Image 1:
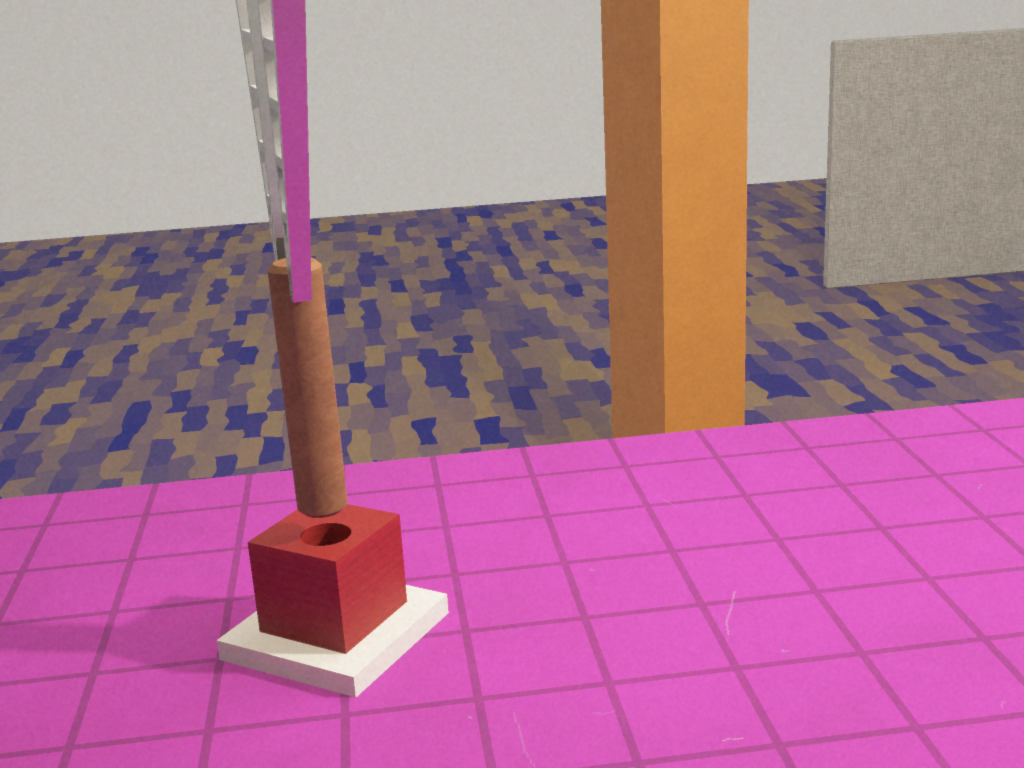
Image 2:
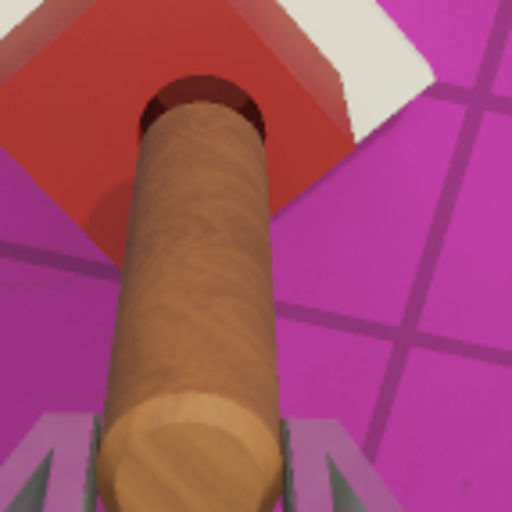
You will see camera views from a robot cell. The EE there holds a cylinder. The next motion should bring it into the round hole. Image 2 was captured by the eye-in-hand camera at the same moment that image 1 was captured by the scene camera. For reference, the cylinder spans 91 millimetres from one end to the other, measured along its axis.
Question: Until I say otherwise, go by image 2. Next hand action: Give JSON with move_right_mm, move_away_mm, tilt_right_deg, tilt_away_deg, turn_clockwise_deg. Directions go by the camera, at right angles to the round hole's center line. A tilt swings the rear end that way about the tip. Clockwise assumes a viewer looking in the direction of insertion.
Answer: {"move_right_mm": -0.1, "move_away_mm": 0.0, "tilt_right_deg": 1, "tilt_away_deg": 0, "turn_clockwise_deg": 0}
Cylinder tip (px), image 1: (323, 509)
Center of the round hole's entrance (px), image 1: (325, 534)
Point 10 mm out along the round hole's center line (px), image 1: (322, 508)
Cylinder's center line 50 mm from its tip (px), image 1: (307, 377)
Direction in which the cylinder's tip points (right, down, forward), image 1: [0.06, 0.94, 0.33]
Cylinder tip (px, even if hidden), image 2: (202, 159)
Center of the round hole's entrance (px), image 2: (201, 136)
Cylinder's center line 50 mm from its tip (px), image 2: (196, 308)
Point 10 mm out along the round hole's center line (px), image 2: (201, 160)
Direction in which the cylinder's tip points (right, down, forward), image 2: [0.00, -0.43, 0.90]
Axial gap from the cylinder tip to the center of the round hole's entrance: 9.8 mm
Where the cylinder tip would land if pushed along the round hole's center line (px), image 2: (202, 136)
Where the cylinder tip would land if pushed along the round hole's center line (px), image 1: (325, 534)
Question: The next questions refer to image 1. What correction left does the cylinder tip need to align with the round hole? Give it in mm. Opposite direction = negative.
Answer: 0.0
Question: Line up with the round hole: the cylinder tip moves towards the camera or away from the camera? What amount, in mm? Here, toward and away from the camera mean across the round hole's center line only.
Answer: Away, 0.1 mm
